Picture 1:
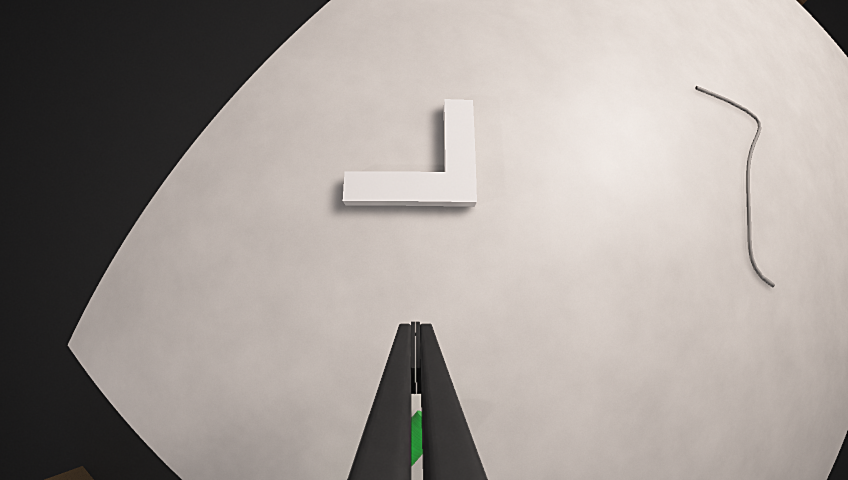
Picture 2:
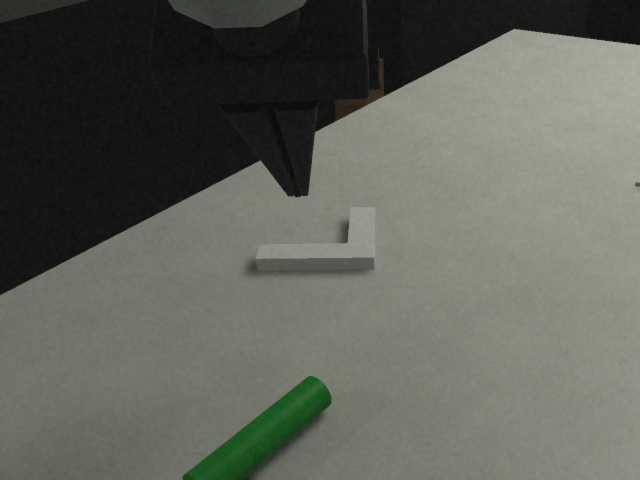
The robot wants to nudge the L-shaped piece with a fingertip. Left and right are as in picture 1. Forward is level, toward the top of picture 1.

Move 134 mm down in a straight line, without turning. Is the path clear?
No
